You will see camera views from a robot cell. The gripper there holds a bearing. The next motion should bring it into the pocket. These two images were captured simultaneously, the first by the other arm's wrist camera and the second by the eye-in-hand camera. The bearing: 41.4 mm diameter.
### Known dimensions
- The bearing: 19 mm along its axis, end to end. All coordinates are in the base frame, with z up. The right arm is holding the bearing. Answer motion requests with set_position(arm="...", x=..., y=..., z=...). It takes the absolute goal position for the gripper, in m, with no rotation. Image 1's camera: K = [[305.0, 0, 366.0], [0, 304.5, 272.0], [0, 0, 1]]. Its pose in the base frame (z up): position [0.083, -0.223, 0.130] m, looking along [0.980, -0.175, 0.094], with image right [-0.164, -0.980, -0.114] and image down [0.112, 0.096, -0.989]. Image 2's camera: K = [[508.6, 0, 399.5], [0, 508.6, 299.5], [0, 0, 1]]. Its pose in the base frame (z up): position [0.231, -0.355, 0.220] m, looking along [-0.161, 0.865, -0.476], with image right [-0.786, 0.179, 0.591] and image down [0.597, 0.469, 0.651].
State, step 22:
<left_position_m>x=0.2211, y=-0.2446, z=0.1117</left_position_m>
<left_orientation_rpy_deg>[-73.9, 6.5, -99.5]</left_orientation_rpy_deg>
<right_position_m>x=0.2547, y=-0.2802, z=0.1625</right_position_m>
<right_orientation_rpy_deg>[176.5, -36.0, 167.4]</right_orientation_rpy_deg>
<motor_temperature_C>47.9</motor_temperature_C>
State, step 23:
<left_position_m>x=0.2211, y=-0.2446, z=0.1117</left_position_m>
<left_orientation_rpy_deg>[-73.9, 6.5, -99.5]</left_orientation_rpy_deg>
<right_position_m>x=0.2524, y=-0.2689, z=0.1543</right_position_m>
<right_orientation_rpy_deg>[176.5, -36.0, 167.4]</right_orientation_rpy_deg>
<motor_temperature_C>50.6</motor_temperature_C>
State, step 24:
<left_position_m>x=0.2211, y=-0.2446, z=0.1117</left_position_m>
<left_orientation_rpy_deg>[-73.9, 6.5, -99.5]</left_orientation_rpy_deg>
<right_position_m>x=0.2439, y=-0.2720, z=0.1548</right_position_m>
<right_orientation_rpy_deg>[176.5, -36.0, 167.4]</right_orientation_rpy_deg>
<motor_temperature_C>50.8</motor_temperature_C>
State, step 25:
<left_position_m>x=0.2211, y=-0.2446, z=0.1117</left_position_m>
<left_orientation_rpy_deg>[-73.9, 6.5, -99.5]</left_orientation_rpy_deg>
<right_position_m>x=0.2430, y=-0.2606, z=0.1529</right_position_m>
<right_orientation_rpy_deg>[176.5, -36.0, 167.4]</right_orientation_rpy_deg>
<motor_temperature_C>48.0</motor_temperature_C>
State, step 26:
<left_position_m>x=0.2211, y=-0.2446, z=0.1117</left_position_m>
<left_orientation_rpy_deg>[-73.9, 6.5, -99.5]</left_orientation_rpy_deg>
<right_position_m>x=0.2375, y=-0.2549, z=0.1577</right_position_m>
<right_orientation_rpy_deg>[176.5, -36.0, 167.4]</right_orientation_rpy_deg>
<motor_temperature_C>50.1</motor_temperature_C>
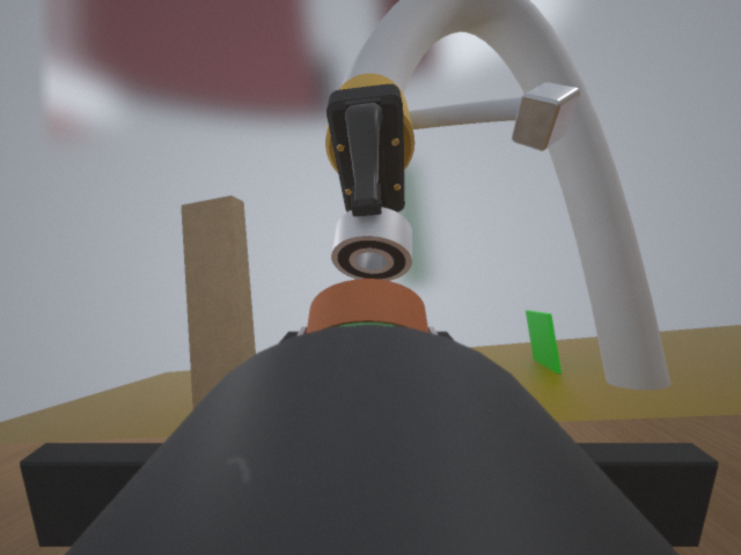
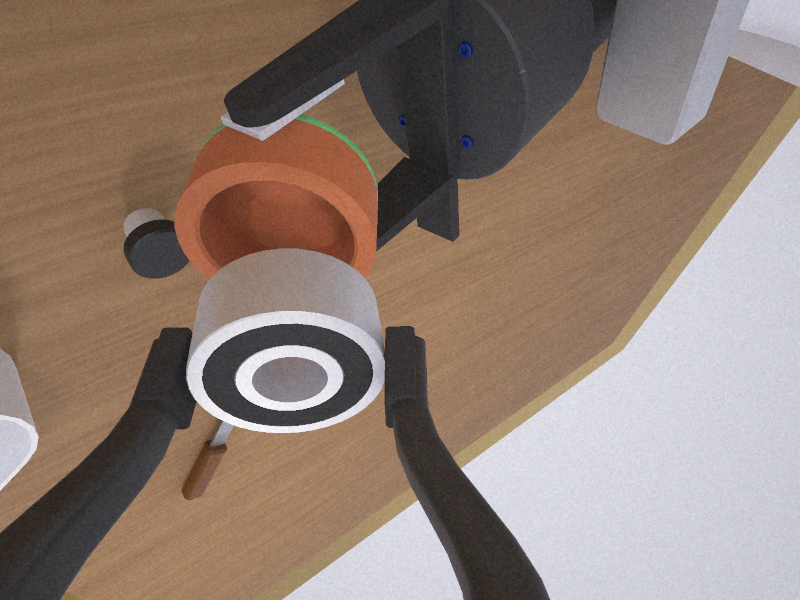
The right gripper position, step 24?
x=0.2439, y=-0.2720, z=0.1548
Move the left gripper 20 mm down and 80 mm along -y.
set_position(arm="left", x=0.2211, y=-0.3246, z=0.0917)
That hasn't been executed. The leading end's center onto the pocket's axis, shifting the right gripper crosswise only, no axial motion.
set_position(arm="right", x=0.2442, y=-0.2534, z=0.1534)
